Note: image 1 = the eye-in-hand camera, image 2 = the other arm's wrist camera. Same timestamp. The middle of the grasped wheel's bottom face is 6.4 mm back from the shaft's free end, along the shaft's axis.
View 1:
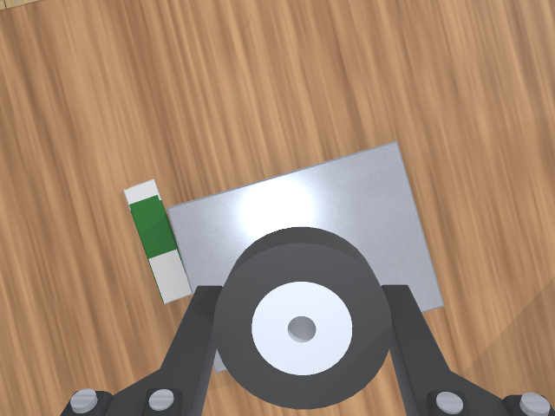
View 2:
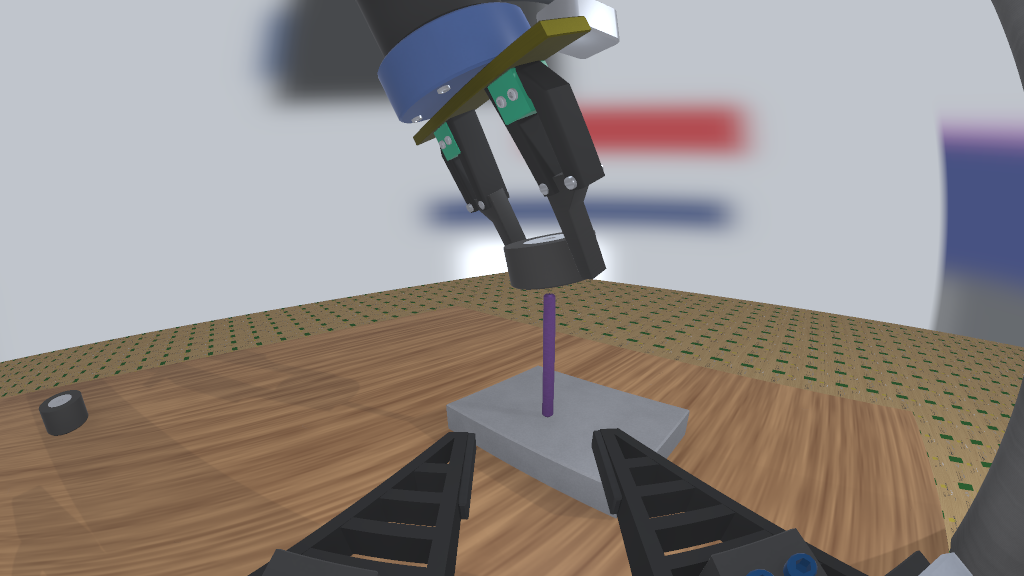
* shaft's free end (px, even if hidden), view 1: (316, 320)
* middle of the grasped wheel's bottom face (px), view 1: (301, 300)
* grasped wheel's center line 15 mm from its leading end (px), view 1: (301, 323)
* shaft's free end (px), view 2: (549, 294)
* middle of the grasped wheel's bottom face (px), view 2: (556, 276)
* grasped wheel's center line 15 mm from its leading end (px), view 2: (550, 245)
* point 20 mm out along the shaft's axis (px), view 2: (549, 249)
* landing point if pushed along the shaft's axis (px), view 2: (556, 290)
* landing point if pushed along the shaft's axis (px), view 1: (299, 295)
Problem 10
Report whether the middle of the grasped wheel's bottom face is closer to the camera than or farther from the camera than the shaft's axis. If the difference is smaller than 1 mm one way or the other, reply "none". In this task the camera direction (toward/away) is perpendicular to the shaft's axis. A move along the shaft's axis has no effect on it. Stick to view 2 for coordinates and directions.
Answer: farther
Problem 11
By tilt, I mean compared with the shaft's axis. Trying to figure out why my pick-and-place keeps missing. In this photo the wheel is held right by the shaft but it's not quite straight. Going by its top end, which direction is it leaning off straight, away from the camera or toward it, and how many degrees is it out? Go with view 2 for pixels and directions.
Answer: Toward the camera, 3°
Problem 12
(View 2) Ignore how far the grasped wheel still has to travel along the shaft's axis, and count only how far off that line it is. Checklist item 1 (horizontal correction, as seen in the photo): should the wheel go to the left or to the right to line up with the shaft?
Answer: Left
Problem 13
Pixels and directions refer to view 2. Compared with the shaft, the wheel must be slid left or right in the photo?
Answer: Left
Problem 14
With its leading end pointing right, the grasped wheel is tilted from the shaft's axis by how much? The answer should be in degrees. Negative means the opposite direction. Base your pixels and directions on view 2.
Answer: 10
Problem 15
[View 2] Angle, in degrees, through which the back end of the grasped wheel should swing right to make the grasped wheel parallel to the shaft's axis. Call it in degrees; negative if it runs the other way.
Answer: 10
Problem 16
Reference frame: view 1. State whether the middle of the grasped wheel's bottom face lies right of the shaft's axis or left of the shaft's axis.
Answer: left
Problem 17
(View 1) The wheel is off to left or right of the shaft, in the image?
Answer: Left
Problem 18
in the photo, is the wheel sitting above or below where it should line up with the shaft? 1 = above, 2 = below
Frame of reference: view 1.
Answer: 1
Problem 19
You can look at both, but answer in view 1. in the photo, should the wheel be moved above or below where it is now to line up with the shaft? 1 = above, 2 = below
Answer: 2
